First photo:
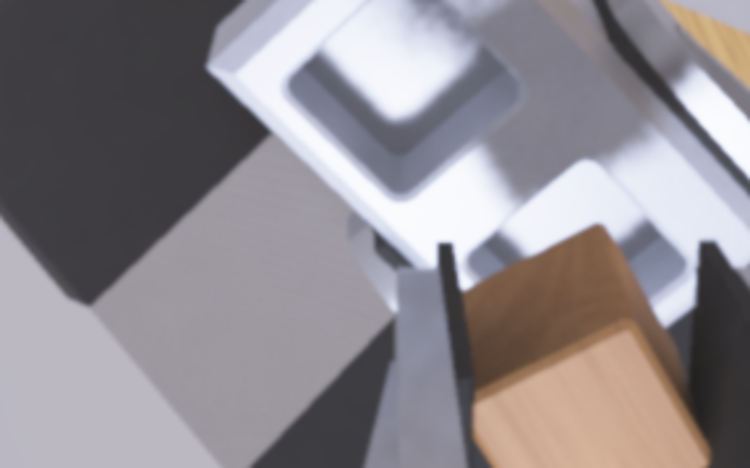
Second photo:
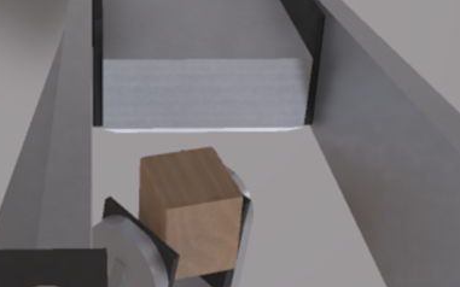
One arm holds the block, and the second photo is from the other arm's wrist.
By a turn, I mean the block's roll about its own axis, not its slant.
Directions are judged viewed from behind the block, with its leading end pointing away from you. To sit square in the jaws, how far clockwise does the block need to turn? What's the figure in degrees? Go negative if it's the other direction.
30

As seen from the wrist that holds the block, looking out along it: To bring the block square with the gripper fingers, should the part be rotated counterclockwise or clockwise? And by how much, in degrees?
30 deg clockwise

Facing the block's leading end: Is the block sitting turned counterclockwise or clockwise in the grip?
clockwise

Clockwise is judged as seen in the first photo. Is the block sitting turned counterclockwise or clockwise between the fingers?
counterclockwise

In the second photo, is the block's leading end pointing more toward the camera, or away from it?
toward
